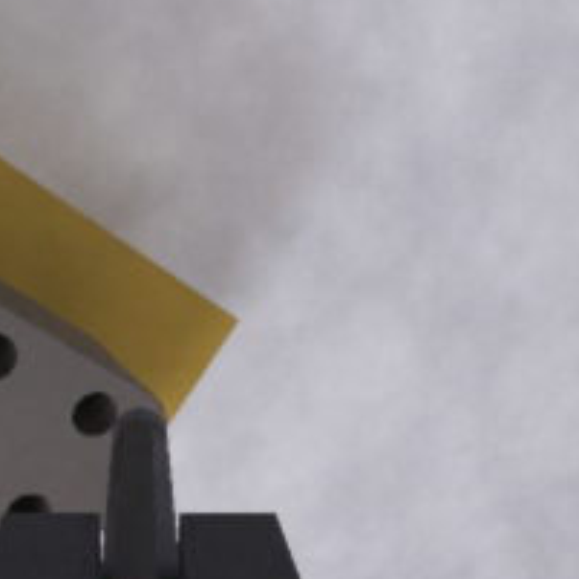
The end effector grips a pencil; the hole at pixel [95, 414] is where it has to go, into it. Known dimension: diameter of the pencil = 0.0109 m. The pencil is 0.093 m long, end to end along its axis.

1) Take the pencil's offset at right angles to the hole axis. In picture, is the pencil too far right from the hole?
No

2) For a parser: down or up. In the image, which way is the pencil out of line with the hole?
up

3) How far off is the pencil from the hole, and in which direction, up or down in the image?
12.0 mm up

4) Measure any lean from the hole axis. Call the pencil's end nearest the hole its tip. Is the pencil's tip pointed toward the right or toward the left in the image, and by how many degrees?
Toward the right, 20°

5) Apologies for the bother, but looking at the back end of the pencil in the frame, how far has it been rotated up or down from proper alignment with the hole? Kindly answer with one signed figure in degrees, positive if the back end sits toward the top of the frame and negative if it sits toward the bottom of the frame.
+6°
